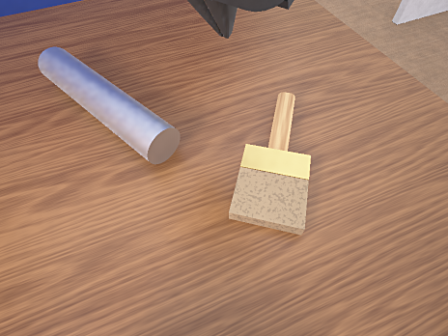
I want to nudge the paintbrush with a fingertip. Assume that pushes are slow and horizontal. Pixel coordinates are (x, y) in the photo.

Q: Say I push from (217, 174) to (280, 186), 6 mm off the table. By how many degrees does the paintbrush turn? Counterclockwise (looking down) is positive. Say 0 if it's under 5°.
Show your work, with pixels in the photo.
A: In the photo, it goes mostly right.
The center of mass is at (275, 163).
The push's line passes below the center of mass.
Pushing right, below the center of mass, turns it counterclockwise.
Answer: 25
